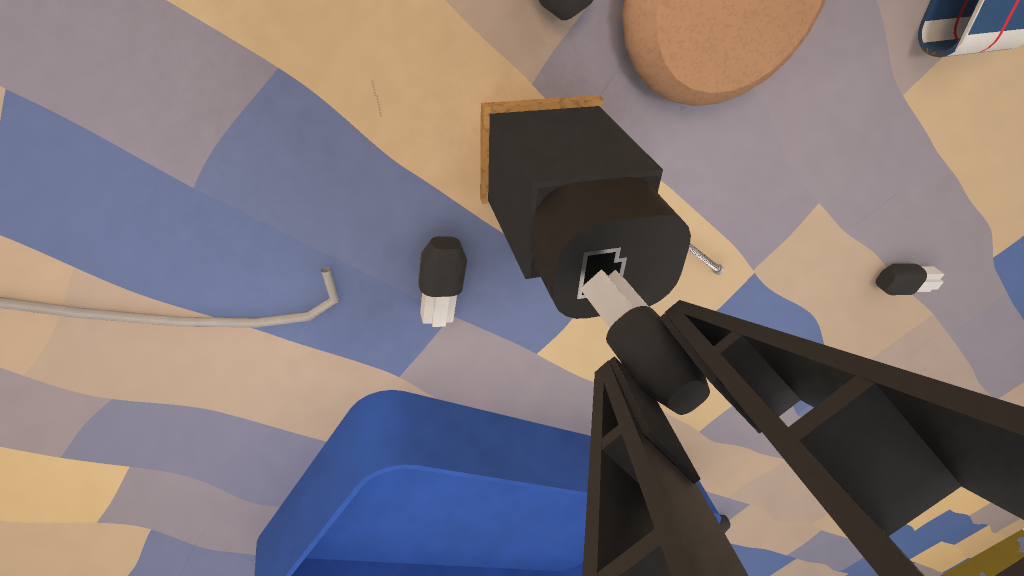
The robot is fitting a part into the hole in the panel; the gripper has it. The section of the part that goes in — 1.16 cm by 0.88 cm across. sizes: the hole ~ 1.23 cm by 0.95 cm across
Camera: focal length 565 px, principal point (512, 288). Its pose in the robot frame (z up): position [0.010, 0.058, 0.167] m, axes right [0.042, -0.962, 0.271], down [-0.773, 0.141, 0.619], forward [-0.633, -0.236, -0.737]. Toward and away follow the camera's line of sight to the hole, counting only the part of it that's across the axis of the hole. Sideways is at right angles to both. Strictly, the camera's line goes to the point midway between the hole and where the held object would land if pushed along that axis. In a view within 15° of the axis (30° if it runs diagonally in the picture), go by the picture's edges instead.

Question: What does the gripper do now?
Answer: Swing the part's tail end 5.0 degrees left and 3.3 degrees towards the camera, pivoting on its tip. Turn it 41.9 degrees clockwise, as seen from its tail end. Shift the part 1.2 mm right and 1.1 mm away from the camera. Then guide it straight in.
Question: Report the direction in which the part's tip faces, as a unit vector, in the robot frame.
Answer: [0.00, 0.10, -0.99]
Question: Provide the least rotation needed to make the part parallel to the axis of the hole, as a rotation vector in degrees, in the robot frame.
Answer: [-6, 0, 0]
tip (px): (602, 289)
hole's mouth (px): (598, 273)
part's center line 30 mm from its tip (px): (675, 380)
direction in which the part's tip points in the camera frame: [-0.37, -0.60, 0.71]
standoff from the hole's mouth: 6.2 mm
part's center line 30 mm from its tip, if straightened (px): (661, 383)
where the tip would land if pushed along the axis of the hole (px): (592, 273)
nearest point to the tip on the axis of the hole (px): (608, 289)
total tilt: 6.0 degrees
